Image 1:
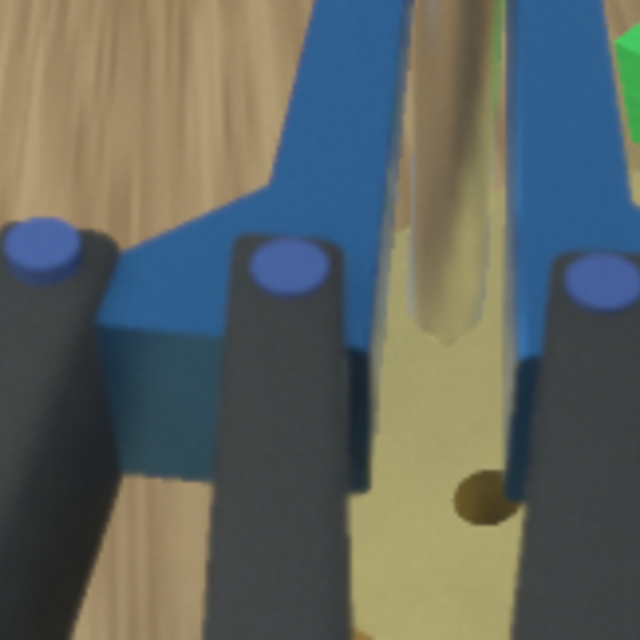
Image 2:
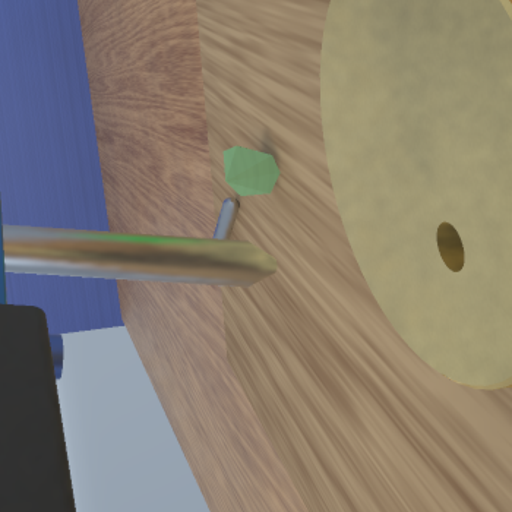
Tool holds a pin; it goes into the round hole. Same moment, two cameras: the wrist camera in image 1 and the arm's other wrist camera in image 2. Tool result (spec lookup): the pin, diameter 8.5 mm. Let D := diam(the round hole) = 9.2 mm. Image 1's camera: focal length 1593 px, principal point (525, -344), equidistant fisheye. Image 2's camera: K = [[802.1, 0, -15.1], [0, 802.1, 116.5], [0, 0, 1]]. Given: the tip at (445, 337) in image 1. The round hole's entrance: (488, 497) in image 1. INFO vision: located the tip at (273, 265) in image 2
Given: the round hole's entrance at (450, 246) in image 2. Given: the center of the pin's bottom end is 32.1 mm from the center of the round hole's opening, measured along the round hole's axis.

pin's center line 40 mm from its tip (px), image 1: (457, 68)
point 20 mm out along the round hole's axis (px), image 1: (457, 403)
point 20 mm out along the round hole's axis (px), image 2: (340, 261)
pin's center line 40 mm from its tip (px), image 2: (58, 251)
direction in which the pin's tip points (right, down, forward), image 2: [1.00, 0.07, 0.04]
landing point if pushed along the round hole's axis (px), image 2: (450, 242)
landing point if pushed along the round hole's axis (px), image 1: (495, 495)
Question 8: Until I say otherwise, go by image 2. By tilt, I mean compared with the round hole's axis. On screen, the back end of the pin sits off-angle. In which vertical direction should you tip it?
Down
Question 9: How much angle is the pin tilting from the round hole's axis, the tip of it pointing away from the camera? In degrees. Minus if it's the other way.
7
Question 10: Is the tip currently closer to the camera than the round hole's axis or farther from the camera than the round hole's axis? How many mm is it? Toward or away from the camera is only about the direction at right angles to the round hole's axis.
0 mm
